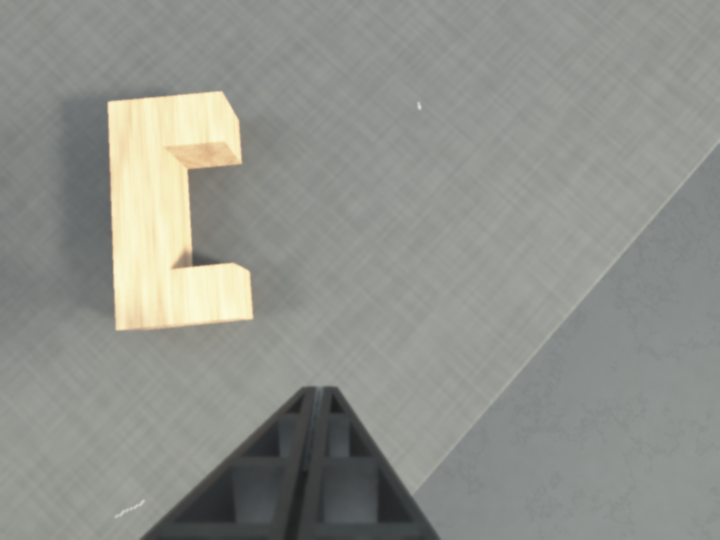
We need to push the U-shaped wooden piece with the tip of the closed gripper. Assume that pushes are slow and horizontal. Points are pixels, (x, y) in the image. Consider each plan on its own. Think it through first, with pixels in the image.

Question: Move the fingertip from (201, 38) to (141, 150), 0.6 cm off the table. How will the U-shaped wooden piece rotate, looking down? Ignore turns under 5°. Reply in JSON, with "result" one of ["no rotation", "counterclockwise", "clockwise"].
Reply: Center of mass: (172, 215)
Looking along the push, its line passes 3.0 cm right of the center of mass.
Pushing on the right turns it counterclockwise.
Answer: {"result": "counterclockwise"}

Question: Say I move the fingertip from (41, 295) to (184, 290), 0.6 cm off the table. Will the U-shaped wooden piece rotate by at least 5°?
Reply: Center of mass: (172, 215)
Looking along the push, its line passes 3.1 cm right of the center of mass.
Pushing on the right turns it counterclockwise.
Answer: Yes.

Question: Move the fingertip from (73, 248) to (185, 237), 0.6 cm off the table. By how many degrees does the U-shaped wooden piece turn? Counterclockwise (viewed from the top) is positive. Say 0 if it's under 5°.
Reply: Center of mass: (172, 215)
Looking along the push, its line passes 0.8 cm right of the center of mass.
Pushing on the right turns it counterclockwise.
Answer: 30
